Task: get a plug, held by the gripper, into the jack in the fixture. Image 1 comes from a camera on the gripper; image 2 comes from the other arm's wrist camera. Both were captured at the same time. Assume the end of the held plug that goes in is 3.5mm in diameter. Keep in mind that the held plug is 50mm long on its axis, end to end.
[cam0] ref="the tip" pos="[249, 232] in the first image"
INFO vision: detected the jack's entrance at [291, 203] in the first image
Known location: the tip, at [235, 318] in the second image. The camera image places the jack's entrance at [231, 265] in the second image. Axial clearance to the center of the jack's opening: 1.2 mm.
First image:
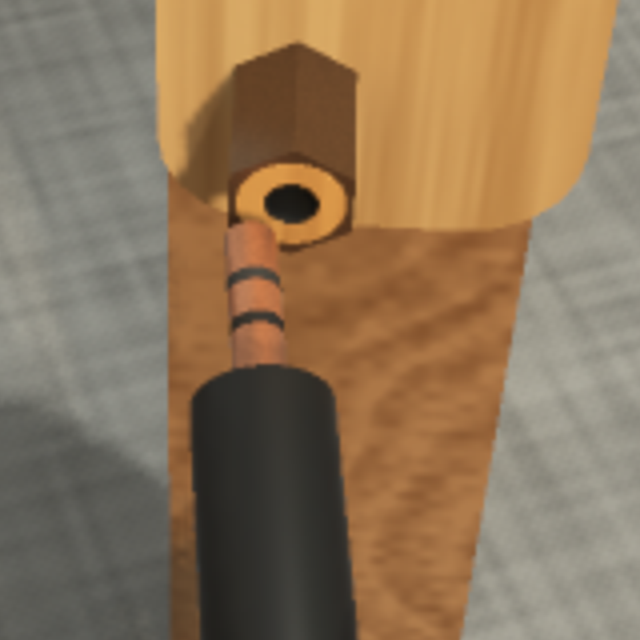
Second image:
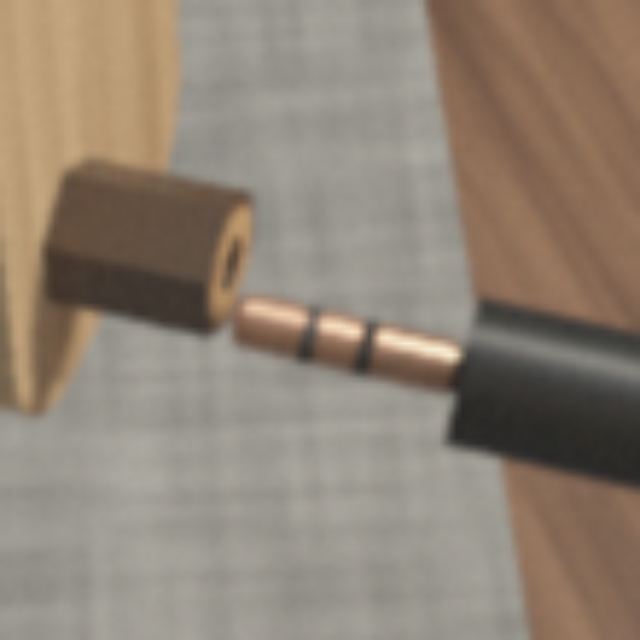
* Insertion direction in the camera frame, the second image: [-0.92, -0.23, 0.32]
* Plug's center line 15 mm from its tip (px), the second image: [477, 374]
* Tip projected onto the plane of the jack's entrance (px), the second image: [217, 314]
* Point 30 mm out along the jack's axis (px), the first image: [279, 569]
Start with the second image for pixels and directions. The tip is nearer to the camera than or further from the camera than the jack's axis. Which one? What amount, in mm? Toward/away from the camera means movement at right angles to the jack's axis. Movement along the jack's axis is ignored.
0.6 mm nearer
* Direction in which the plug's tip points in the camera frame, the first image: [-0.10, -0.82, 0.57]
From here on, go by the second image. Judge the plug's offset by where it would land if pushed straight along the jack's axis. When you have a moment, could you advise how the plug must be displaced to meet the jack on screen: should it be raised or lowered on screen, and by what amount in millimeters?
Raised, 3.1 mm
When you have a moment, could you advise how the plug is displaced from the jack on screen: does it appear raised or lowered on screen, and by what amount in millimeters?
Lowered, 3.1 mm
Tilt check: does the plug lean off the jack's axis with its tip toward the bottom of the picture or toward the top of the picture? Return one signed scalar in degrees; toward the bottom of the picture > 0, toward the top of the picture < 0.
0
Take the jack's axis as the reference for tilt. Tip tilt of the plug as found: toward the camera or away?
As found, the tip is tilted 8° toward the camera.
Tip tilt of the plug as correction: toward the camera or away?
As correction, the tip should be tilted 8° away from the camera.
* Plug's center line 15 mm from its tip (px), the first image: [263, 419]
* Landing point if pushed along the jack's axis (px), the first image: [250, 219]
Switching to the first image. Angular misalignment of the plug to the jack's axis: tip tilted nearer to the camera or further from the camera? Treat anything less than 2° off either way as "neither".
Nearer
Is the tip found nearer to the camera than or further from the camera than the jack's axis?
Further
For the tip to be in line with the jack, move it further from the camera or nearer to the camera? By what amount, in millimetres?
1.7 mm nearer
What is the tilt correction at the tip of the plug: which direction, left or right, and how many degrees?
Right, 5°
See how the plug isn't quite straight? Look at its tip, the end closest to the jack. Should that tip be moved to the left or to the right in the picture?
Right
